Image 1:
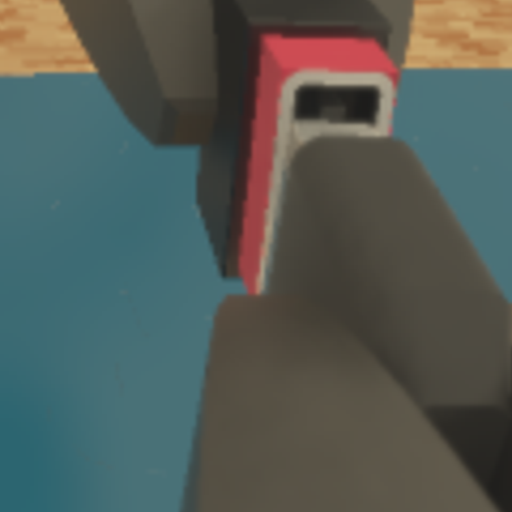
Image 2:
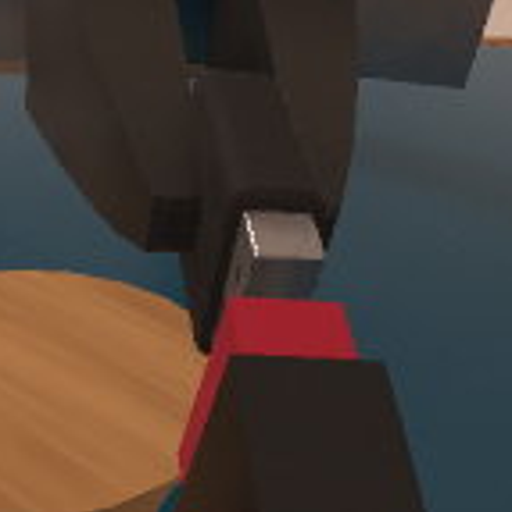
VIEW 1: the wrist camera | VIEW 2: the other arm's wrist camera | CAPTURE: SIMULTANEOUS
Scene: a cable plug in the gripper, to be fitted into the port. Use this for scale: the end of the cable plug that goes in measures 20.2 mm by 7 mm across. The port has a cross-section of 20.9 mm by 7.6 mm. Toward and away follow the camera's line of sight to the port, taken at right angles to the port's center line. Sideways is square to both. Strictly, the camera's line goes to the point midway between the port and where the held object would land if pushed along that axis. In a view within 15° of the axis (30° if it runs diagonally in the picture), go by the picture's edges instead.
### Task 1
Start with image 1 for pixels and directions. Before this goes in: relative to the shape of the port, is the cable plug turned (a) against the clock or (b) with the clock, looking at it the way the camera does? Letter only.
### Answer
b
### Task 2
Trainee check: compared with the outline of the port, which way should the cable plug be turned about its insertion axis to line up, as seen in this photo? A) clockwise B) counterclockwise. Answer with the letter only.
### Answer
B
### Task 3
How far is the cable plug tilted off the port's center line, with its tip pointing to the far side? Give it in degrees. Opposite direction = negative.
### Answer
-1
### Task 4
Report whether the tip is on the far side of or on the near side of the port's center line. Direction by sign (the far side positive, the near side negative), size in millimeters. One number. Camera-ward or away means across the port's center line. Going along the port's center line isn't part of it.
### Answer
-1.5
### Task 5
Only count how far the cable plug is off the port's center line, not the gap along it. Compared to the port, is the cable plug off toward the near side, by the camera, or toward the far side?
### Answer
Toward the near side, 1.5 mm.
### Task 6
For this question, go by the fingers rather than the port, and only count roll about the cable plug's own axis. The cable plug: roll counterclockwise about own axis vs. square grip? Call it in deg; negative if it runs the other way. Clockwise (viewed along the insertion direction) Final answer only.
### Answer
0
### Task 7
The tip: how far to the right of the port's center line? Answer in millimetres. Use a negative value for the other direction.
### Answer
-2.4
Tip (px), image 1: (311, 233)
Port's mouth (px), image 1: (324, 195)
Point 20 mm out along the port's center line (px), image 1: (390, 325)
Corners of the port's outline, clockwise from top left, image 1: (295, 83), (382, 85), (348, 295), (268, 296)
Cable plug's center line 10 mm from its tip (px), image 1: (341, 302)
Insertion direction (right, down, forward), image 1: [-0.02, -0.55, 0.84]
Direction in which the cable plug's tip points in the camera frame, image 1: [-0.01, -0.56, 0.83]
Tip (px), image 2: (269, 329)
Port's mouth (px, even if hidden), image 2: (253, 383)
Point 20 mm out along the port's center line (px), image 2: (219, 234)
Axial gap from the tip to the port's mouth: 6.7 mm
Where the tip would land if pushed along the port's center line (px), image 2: (282, 383)
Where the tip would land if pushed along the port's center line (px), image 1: (293, 193)
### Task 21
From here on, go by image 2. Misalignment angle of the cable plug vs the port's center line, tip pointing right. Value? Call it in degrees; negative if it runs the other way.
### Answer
0
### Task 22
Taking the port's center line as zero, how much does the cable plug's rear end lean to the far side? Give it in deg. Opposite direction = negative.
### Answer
1
